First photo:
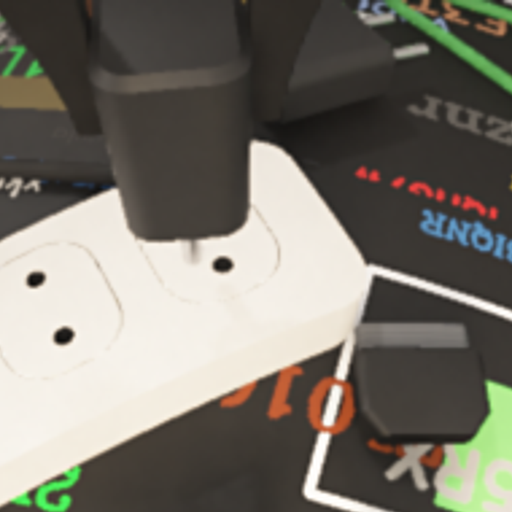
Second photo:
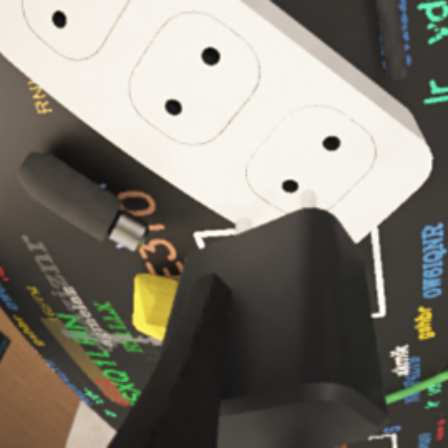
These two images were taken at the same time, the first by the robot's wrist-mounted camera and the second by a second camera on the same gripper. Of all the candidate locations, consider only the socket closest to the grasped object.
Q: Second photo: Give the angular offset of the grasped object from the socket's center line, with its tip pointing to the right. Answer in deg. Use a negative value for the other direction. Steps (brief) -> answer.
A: Tip at (275, 209)
50 mm back along its center line: (264, 383)
If it were straight, that would be at (264, 383)
The difference has a component of 0.0 px to the right
At about 5.89 px/mm, that's 0.0 / 5.89 = 0.0 mm
Its back end leans asin(0.0 / 50) = 0° that way
Answer: 0
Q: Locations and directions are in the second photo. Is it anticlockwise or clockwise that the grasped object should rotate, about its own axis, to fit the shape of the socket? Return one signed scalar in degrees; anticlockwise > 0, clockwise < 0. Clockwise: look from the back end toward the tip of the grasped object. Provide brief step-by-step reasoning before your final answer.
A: Across its tip, its midline runs from (238, 224) to (315, 191)
Matched to the socket, that would run from (250, 234) to (304, 180)
So it's rolled about 22° clockwise
Answer: 22
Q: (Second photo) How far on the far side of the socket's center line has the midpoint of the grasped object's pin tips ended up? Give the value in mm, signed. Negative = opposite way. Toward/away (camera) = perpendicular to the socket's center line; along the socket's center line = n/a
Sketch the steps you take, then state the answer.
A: The second photo: tip at (275, 209), socket at (310, 165)
The first photo: tip at (191, 224), socket at (205, 237)
Let g be the gap along the axis, d the offset away from the second photo's camera, and s the offset to the right in the second photo
s ≈ -8.9 mm
In the second photo it looks 11.1 mm out along the axis: 0.55 g + 0.83 d + 0.05 s = 11.1
In the first photo it looks 3.3 mm out along the axis: 0.58 g - 0.43 d + 0.69 s = 3.3
Solving: g = 17.8 mm, d = 2.1 mm
Answer: 2.1
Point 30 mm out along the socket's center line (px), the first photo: (199, 158)
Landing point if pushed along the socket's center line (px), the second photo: (279, 170)
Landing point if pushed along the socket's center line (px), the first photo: (195, 266)
